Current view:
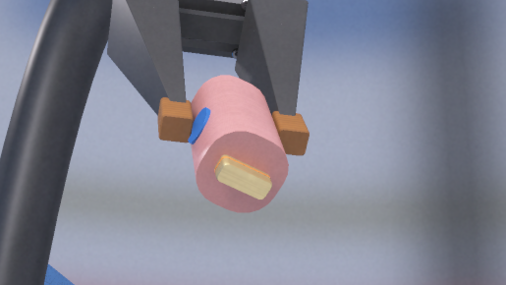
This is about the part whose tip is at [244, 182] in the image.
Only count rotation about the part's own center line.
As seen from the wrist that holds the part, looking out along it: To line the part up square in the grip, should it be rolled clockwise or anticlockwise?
Clockwise

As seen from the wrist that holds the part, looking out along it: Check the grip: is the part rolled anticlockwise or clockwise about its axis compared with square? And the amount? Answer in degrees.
20° anticlockwise

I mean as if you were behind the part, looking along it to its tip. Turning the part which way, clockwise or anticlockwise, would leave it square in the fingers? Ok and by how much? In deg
20° clockwise
